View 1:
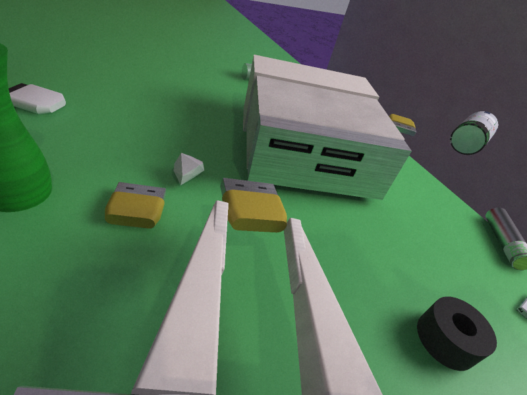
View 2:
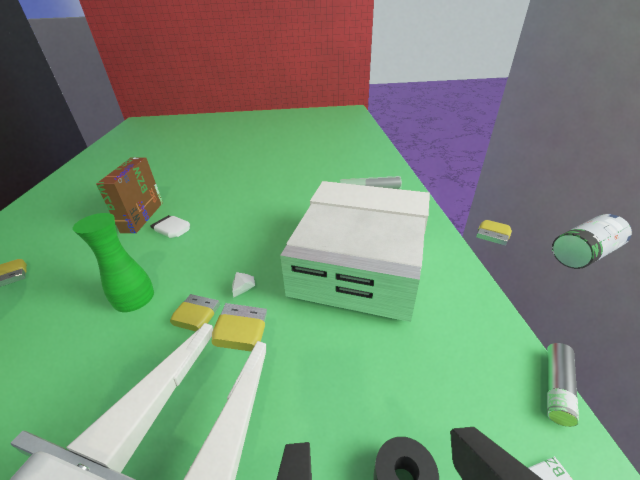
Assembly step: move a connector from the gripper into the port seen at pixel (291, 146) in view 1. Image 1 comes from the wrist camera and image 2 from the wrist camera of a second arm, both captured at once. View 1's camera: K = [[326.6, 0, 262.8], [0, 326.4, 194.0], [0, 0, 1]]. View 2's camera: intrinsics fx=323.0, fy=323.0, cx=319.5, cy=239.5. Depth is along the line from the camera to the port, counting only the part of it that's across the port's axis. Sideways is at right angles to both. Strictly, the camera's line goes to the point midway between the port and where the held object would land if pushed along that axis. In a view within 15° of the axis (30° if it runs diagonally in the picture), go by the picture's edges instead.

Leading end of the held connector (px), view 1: [247, 185]
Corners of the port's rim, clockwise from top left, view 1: [270, 138], [314, 145], [310, 153], [268, 146]
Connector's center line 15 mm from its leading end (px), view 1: [253, 205]
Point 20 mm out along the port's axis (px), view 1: [294, 164]
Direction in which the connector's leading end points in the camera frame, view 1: [-0.24, -0.67, 0.70]
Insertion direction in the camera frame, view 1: [-0.04, -0.65, 0.76]
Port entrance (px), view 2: [309, 271]
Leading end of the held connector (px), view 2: [246, 308]
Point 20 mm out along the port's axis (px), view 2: [299, 290]
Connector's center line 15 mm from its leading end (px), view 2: [239, 327]
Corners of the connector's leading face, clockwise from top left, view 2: [225, 302], [267, 308], [267, 314], [225, 308]
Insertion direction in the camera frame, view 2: [0.29, -0.58, 0.76]
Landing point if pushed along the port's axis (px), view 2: [273, 264]
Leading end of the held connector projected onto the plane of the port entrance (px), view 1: [247, 138]
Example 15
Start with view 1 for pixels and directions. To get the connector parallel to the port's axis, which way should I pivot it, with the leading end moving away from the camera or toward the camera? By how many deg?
4 degrees away
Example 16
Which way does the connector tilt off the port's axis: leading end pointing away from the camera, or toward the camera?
Toward
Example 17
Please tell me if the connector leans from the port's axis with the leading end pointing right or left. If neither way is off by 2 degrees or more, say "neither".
Left
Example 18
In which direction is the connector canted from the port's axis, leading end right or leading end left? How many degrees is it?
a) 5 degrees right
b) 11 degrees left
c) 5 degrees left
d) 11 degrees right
b
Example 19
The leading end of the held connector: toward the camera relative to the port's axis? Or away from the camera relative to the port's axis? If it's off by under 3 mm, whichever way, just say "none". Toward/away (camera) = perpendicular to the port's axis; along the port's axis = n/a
Toward
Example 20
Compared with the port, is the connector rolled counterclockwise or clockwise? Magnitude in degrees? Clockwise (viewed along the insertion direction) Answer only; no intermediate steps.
8 degrees clockwise
